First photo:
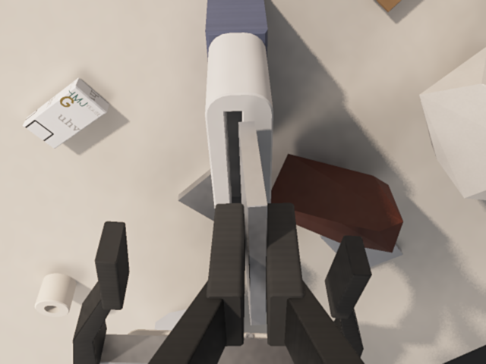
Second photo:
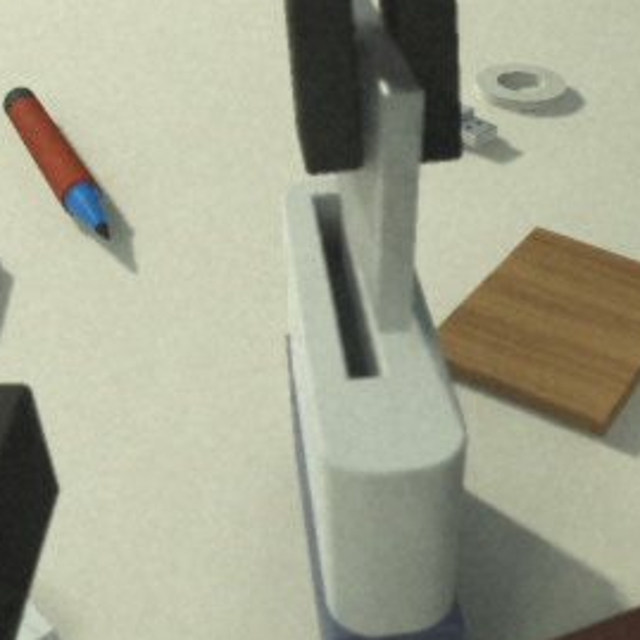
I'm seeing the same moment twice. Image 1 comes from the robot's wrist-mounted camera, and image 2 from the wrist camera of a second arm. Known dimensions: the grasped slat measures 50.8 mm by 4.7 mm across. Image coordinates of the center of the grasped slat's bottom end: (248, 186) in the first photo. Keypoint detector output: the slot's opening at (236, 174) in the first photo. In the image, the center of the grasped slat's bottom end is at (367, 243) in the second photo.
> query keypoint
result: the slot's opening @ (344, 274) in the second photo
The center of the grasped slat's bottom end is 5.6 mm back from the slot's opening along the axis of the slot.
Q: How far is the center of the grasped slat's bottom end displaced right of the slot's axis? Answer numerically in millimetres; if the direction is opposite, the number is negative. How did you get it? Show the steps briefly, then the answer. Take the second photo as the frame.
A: Leading end at (367, 243), slot at (344, 274)
Gap along the axis ≈ 5.6 mm
Pushed straight in, it lands at (367, 272)
Its miss has a component of 23.1 px right
Scale that way ≈ 6.19 px/mm
Offset = 23.1 / 6.19 = 3.7 mm
Final answer: 3.7

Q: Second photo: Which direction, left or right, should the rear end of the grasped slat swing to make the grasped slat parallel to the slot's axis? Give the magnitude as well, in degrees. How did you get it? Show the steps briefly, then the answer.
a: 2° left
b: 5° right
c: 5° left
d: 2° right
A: Leading end at (367, 243)
30 mm back along its center line: (372, 64)
If it were straight, that would be at (365, 69)
The difference has a component of 7.0 px right
At about 6.95 px/mm, that's 7.0 / 6.95 = 1.0 mm
Its rear end leans asin(1.0 / 30) = 2° that way, so its leading end points left
Final answer: a

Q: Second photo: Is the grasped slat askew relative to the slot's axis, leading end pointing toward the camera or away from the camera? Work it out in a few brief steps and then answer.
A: Leading end at (367, 243)
30 mm back along its center line: (372, 64)
If it were straight, that would be at (365, 69)
The difference has a component of 5.9 px away from the camera
At about 2.73 px/mm, that's 5.9 / 2.73 = 2.2 mm
Its rear end leans asin(2.2 / 30) = 4° that way, so its leading end points toward the camera
Final answer: Toward

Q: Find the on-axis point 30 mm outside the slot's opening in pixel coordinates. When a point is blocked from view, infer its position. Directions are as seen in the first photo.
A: (237, 247)

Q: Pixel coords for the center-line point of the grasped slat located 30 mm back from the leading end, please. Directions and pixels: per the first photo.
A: (256, 259)

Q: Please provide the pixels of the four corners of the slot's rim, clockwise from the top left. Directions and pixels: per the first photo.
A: (224, 112), (242, 111), (245, 223), (231, 224)

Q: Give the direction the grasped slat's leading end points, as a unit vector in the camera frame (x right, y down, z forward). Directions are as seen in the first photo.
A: [-0.08, -0.67, 0.74]

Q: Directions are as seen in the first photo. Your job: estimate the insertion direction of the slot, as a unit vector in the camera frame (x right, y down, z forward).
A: [-0.03, -0.72, 0.70]

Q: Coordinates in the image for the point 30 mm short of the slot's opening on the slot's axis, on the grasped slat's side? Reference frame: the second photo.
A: (340, 105)

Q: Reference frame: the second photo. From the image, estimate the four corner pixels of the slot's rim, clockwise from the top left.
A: (312, 195), (340, 193), (385, 374), (349, 378)

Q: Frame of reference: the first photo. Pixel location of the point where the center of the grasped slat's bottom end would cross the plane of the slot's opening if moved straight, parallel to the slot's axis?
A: (247, 174)
